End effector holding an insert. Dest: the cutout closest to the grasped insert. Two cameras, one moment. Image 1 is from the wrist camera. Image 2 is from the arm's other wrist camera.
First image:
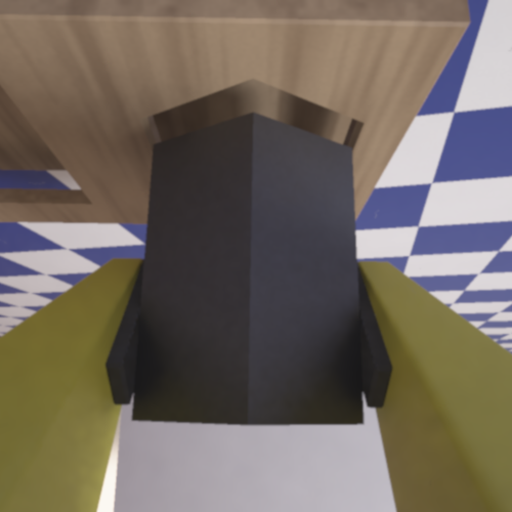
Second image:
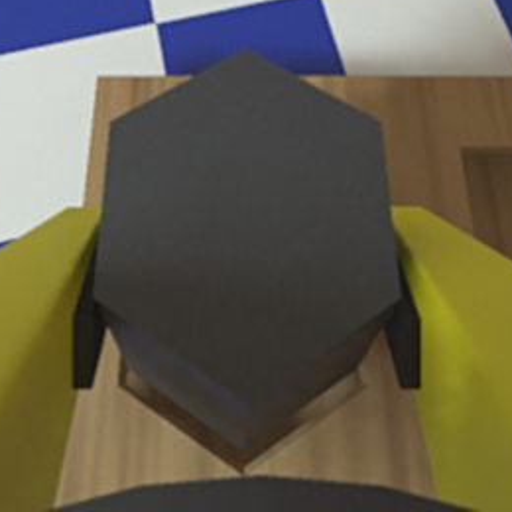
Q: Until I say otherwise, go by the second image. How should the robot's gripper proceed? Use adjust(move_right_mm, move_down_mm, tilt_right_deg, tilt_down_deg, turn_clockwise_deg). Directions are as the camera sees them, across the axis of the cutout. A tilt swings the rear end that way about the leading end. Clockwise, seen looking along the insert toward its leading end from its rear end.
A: adjust(0.1, 0.4, 0, 0, 0)
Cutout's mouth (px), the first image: (251, 154)
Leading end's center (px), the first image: (252, 173)
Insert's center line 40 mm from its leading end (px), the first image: (248, 385)
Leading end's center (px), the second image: (242, 295)
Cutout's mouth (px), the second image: (243, 303)
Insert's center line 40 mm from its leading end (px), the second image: (245, 219)
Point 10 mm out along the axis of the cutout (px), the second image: (243, 288)
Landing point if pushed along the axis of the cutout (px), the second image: (242, 301)
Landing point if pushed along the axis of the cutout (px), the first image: (252, 155)
